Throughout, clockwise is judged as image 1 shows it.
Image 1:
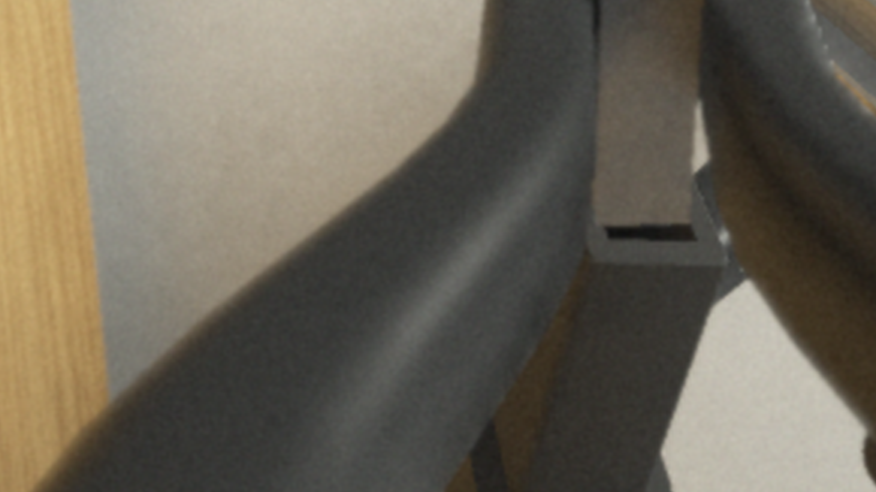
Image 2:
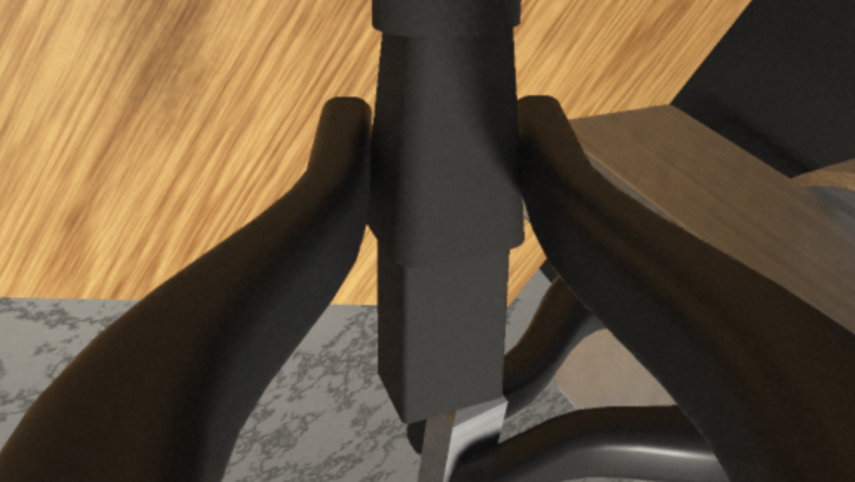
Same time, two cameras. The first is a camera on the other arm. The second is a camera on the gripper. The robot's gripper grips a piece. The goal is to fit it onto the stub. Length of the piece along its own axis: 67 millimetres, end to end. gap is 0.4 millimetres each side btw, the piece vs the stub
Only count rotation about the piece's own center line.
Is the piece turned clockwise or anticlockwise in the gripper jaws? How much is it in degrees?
clockwise, 21 deg
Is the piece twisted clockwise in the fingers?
yes
